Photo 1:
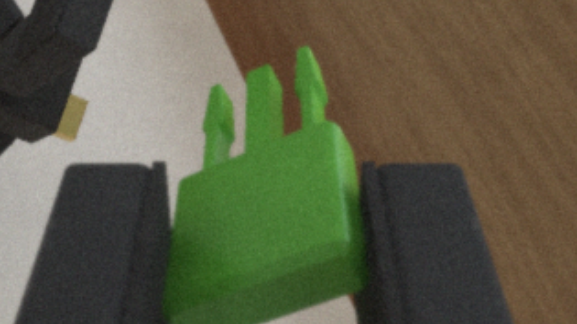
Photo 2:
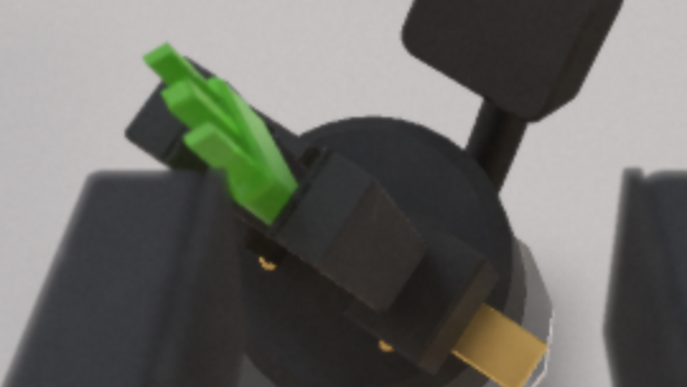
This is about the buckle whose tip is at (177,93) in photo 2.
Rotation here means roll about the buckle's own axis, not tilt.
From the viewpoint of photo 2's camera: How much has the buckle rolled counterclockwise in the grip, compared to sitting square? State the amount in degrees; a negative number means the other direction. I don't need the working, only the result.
-26.4
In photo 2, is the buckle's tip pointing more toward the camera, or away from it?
toward
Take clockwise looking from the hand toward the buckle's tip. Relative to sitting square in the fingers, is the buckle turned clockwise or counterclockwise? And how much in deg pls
26.4 degrees counterclockwise
